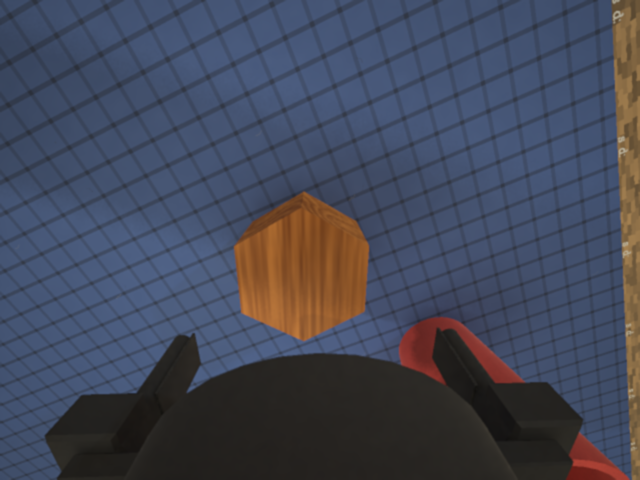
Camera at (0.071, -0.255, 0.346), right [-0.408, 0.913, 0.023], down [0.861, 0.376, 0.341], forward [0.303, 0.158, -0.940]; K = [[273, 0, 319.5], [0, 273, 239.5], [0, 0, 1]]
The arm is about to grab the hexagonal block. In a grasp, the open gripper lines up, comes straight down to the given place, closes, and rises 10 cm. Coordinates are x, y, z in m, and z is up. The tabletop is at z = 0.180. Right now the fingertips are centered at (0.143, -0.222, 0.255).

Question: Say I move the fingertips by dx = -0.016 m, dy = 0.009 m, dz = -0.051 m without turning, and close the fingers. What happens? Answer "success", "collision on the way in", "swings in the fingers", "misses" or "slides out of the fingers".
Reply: collision on the way in

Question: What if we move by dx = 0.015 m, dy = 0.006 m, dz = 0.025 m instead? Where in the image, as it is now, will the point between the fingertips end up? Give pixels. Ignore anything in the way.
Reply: (316, 435)

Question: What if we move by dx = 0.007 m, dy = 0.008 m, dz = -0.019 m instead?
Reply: (325, 333)

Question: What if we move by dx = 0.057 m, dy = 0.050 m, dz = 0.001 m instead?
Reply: (362, 463)

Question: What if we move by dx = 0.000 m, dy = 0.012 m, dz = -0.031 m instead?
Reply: (336, 311)

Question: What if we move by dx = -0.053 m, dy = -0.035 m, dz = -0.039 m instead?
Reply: (293, 179)

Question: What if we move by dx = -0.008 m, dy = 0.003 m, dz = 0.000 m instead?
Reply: (332, 334)

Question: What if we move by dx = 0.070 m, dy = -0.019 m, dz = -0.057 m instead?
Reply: (247, 353)

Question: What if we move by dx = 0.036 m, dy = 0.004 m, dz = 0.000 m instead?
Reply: (293, 408)
